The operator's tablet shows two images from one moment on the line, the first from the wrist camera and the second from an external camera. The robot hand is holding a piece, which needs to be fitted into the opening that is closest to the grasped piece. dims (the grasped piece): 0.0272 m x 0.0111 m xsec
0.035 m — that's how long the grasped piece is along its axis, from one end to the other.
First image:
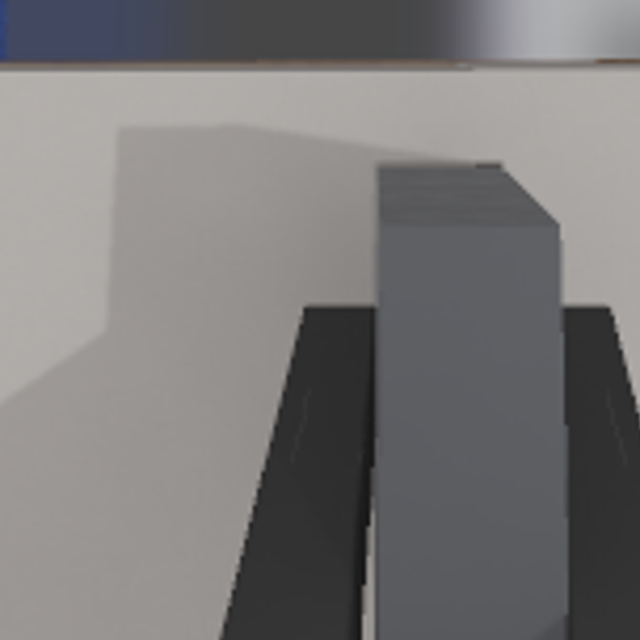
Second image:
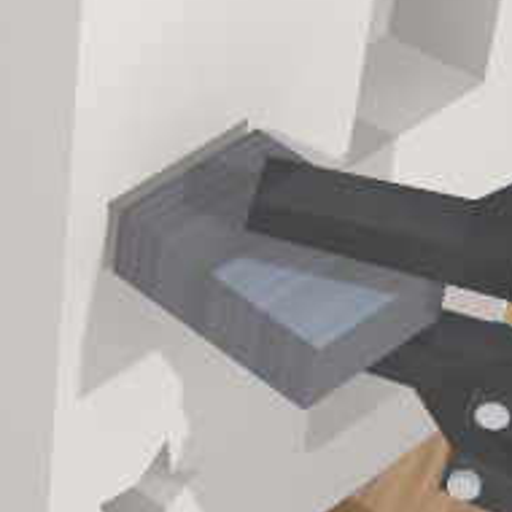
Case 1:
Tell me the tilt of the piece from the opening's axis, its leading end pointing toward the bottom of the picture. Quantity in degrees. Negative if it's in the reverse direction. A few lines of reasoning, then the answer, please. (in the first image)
Leading end at [440, 335]
30 mm back along its center line: [466, 442]
If it were straight, that would be at [492, 444]
The difference has a component of 2.8 px toward the top of the picture
At about 17.45 px/mm, that's 2.8 / 17.45 = 0.2 mm
Its tail end leans asin(0.2 / 30) = 0° that way
Answer: 0
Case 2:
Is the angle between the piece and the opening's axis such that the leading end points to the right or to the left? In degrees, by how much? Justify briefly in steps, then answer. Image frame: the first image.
Leading end at [440, 335]
30 mm back along its center line: [466, 442]
If it were straight, that would be at [492, 444]
The difference has a component of 26.2 px to the left
At about 15.71 px/mm, that's 26.2 / 15.71 = 1.7 mm
Its tail end leans asin(1.7 / 30) = 3° that way, so its leading end points to the right
Answer: right, 3 degrees
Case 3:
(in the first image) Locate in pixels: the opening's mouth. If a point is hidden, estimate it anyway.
[438, 330]
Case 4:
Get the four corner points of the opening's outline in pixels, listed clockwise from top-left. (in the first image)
[371, 162], [503, 161], [508, 506], [368, 512]
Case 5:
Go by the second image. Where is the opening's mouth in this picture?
[176, 193]
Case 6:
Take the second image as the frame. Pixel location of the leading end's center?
[184, 198]
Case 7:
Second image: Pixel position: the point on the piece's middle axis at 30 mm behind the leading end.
[349, 312]
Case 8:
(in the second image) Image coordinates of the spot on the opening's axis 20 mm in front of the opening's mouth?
[285, 261]
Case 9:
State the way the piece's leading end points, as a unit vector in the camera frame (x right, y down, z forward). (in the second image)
[-0.66, -0.57, 0.49]
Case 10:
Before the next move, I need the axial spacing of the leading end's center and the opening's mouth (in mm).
1.6 mm
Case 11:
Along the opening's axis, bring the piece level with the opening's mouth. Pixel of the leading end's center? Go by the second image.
[176, 193]
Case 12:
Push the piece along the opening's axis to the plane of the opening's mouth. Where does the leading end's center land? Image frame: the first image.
[438, 330]
